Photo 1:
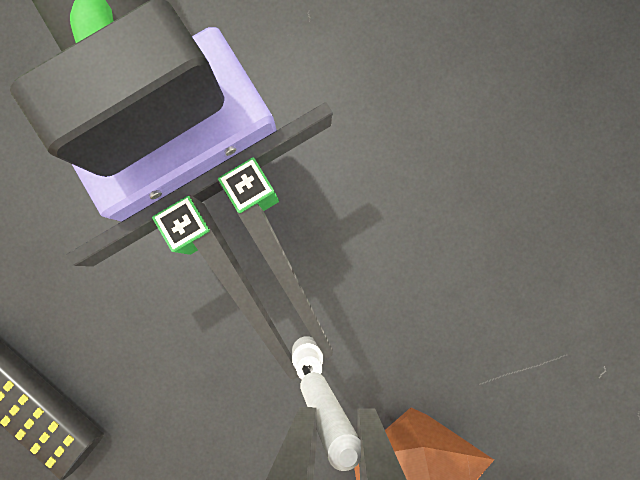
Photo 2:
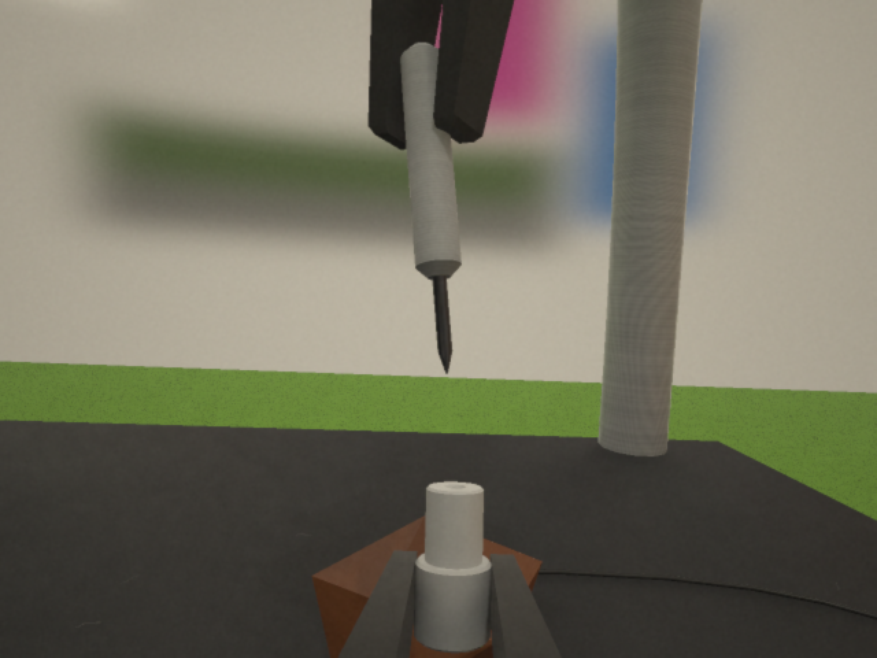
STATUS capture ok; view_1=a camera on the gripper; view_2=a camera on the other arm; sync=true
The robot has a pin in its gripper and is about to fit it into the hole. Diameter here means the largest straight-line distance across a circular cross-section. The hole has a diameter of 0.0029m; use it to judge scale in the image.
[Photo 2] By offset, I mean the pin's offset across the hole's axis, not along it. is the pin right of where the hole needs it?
no

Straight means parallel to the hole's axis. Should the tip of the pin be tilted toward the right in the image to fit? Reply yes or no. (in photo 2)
no

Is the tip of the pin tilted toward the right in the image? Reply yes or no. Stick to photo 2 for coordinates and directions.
yes

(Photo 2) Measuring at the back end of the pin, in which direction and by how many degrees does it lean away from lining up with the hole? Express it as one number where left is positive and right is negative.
+6°

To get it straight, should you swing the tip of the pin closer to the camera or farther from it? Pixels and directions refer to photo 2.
farther

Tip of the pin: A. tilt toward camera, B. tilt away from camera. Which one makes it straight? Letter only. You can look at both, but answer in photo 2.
B

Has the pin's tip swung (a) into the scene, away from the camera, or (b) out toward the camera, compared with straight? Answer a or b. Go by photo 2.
b

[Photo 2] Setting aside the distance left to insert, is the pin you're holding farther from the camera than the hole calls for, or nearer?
Nearer

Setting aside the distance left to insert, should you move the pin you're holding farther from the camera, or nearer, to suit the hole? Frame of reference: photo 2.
Farther

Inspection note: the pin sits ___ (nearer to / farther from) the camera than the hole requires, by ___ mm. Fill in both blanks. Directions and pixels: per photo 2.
Nearer to, 8.2 mm
